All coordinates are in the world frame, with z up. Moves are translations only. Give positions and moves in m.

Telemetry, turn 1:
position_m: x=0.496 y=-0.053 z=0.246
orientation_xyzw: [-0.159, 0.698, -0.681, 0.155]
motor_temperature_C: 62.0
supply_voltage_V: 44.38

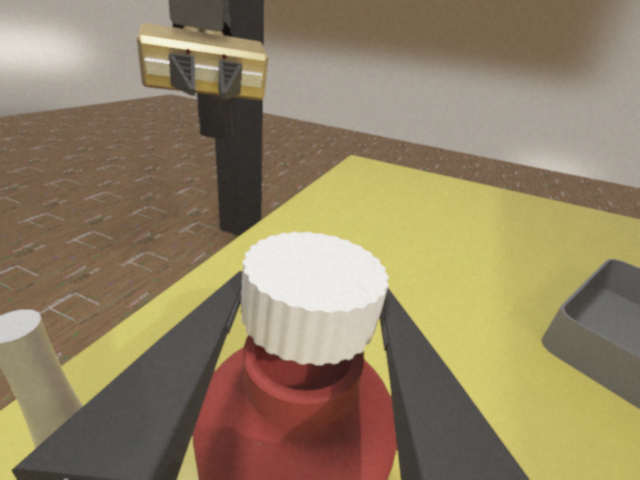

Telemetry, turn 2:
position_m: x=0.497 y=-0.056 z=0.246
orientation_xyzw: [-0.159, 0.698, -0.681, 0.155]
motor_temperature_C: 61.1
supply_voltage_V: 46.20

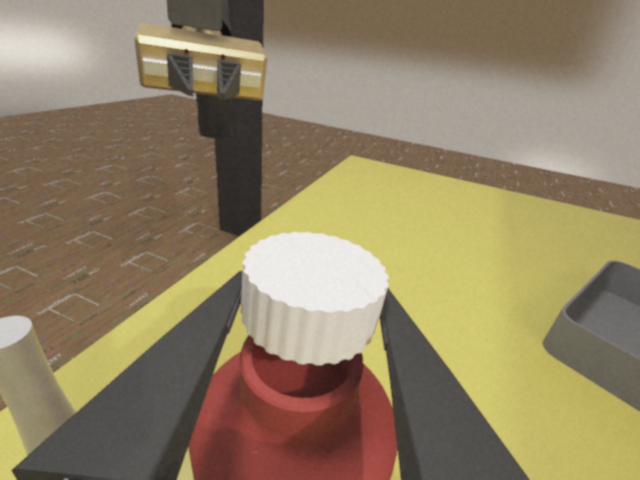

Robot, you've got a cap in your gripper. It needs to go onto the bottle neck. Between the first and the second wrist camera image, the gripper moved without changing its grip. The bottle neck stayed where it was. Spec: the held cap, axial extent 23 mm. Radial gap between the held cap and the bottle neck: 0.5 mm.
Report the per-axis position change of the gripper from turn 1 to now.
x=0.001 y=-0.003 z=0.000
